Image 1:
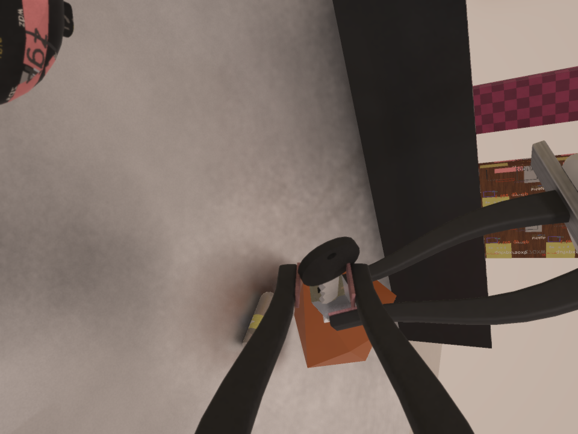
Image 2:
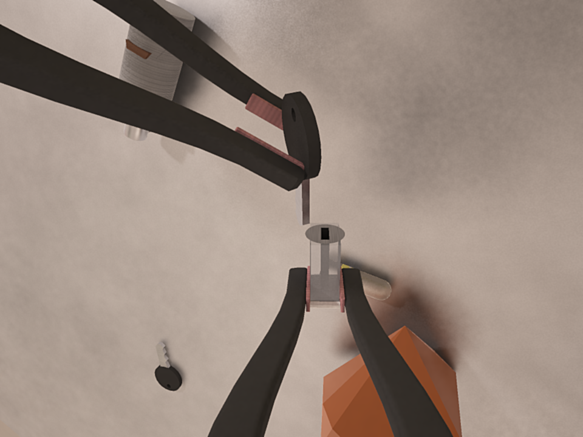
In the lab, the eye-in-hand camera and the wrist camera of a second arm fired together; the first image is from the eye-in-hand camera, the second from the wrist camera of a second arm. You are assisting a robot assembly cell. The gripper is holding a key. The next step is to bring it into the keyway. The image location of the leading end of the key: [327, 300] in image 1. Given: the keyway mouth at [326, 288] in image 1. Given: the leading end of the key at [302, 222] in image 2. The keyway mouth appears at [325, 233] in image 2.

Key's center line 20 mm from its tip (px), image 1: [328, 280]
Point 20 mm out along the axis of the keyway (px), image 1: [314, 271]
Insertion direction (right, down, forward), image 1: [0.36, 0.51, 0.78]
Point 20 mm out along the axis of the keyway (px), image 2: [325, 183]
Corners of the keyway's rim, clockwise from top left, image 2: [320, 227], [328, 227], [329, 239], [321, 239]
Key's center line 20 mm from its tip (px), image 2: [301, 179]
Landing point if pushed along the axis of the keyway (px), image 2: [302, 234]
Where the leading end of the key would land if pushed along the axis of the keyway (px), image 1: [330, 303]

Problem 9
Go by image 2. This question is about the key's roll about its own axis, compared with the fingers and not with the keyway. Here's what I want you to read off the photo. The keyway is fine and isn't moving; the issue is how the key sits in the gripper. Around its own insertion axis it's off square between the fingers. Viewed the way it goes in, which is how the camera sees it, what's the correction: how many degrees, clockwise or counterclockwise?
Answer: 27 degrees clockwise

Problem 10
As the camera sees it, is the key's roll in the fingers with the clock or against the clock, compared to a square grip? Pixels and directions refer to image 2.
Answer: against the clock

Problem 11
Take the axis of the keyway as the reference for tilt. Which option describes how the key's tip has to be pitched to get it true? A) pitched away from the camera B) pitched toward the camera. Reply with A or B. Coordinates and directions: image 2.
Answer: B

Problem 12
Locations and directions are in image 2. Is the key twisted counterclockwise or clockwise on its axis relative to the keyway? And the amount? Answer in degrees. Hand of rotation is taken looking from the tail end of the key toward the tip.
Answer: 21° counterclockwise

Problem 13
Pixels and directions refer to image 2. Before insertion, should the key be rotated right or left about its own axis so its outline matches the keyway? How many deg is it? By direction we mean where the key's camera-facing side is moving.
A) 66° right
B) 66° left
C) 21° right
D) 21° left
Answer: D

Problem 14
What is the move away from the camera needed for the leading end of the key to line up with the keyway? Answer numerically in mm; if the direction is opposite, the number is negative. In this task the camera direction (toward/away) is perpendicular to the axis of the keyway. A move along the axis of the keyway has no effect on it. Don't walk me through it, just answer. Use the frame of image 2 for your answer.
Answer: 0.8

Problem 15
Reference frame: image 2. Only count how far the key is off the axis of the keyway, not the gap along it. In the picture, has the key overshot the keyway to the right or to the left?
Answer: It has overshot to the left.

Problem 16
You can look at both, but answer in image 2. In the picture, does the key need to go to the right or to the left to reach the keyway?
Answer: It needs to go to the right.
